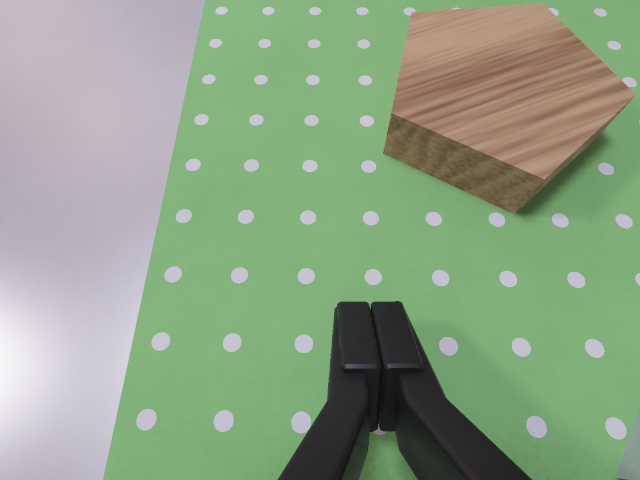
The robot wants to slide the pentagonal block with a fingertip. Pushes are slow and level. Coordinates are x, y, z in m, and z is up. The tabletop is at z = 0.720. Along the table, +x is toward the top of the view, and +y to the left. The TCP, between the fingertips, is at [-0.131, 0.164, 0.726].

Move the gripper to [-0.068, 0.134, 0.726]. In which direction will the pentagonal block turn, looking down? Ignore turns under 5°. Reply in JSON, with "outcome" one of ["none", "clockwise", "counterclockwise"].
{"outcome": "clockwise"}

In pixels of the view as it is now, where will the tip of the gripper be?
[460, 109]

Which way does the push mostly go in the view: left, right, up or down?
up

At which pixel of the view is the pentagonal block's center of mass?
[492, 97]

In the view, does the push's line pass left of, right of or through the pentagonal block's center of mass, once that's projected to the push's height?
Left of it

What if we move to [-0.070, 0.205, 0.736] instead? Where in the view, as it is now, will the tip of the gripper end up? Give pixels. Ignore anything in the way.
[201, 88]

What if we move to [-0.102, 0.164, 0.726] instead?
[362, 213]
